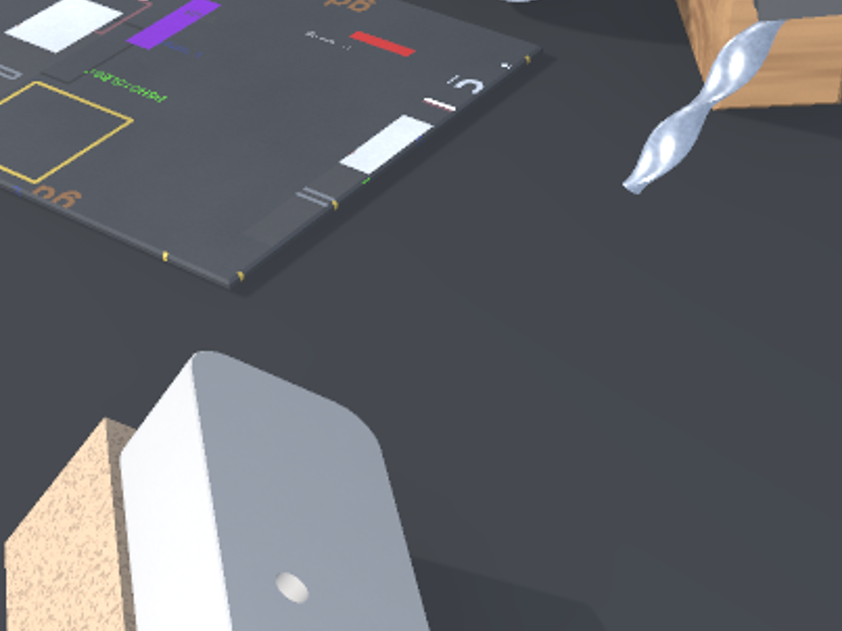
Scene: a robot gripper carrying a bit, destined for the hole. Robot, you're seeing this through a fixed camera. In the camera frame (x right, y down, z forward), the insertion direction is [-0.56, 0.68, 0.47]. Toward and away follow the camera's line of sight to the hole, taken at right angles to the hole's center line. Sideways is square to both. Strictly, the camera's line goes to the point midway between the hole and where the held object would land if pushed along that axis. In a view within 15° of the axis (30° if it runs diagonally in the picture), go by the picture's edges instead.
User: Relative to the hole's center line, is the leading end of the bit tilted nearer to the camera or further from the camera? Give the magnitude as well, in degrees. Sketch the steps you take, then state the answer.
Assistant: If it were straight, the bit would be seen about 74° from end-on
It's seen about 81° from end-on
Its back end leans 81 - 74 = 7° further from the camera, so its leading end points nearer to the camera
So: Nearer, 7°
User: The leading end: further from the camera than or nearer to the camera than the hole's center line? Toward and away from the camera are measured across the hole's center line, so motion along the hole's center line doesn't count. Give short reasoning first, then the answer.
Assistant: Leading end at (631, 188), hole at (292, 587)
Gap along the axis ≈ 68.1 mm
Pushed straight in, it lands at (299, 578)
Its miss has a component of 11.5 px further from the camera
Scale that way ≈ 4.16 px/mm
Offset = 11.5 / 4.16 = 2.8 mm
So: Further
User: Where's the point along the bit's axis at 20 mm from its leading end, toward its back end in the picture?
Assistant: (751, 45)
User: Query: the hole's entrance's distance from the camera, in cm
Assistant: 22.9 cm
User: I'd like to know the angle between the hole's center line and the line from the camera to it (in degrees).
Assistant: 57°
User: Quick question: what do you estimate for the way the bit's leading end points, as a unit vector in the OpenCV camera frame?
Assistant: [-0.59, 0.71, 0.37]
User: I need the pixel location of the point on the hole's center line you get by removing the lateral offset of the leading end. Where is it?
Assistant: (627, 194)
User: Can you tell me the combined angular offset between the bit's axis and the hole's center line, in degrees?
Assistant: 7°
